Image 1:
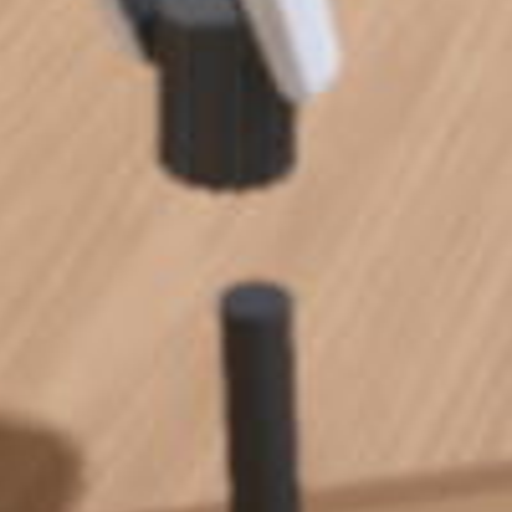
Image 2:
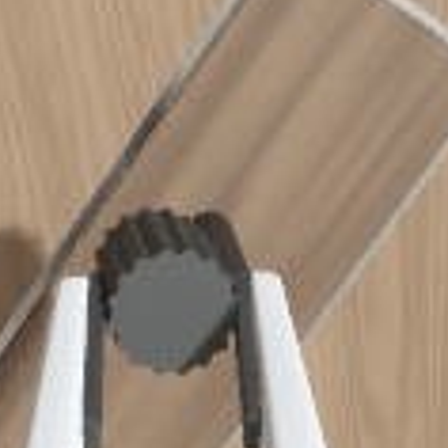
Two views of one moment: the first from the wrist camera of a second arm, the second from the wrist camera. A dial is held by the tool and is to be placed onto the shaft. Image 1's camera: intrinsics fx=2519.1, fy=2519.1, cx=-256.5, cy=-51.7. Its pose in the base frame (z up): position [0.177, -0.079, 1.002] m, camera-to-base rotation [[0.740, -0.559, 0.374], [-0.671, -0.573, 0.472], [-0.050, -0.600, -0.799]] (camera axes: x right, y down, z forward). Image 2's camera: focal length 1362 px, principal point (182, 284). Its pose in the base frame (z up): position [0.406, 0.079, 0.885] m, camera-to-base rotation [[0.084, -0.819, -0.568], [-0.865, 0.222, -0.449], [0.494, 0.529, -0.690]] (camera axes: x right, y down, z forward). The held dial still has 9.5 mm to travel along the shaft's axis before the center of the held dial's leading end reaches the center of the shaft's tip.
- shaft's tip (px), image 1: (255, 298)
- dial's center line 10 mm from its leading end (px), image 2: (163, 288)
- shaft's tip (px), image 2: (232, 305)
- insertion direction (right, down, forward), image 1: [0.11, 0.93, 0.36]
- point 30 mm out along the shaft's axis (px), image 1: (244, 43)
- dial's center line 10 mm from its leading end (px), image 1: (227, 80)
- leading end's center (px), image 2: (153, 264)
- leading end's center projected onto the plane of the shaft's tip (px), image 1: (229, 235)
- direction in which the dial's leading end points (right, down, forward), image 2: [-0.14, -0.30, 0.94]

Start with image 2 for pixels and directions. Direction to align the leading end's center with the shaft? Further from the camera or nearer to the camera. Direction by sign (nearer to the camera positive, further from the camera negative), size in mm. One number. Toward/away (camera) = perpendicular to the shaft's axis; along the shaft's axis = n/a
-11.4

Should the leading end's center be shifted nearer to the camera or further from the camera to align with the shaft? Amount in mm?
11.4 mm further
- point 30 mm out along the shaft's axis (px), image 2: (259, 386)
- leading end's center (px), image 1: (226, 160)
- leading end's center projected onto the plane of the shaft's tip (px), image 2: (150, 244)

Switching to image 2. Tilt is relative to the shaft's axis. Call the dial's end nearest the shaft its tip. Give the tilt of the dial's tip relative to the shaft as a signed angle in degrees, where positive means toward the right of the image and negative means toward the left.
-4°

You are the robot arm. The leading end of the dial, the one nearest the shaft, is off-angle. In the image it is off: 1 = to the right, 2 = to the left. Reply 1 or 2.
2
